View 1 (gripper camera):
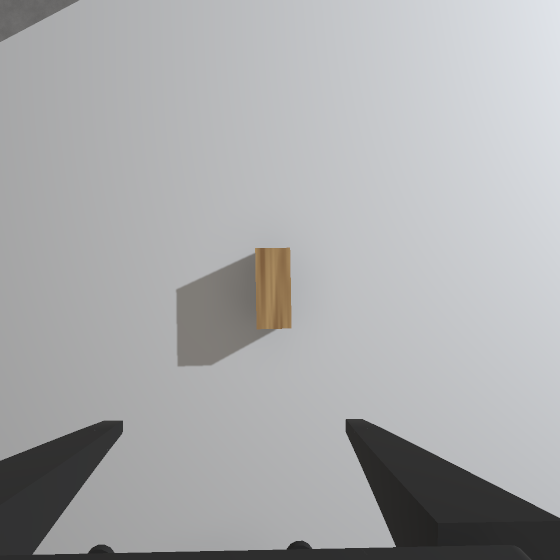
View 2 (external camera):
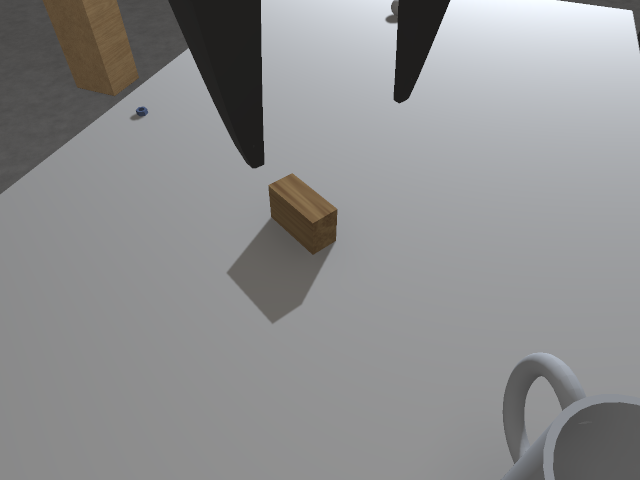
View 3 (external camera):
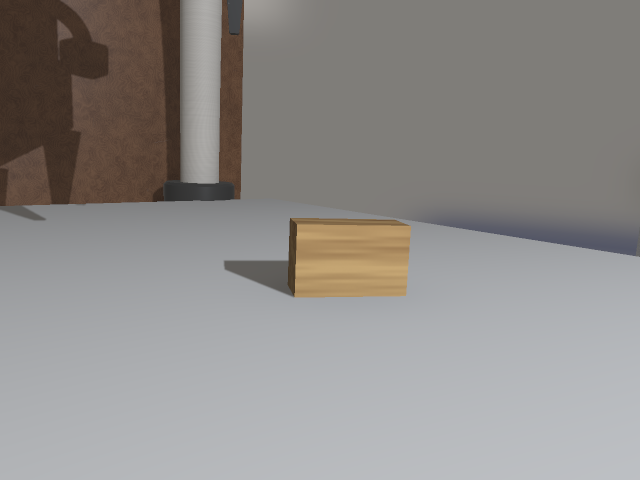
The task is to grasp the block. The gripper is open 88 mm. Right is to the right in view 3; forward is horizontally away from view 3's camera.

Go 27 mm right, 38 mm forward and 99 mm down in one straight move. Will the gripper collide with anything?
Yes.
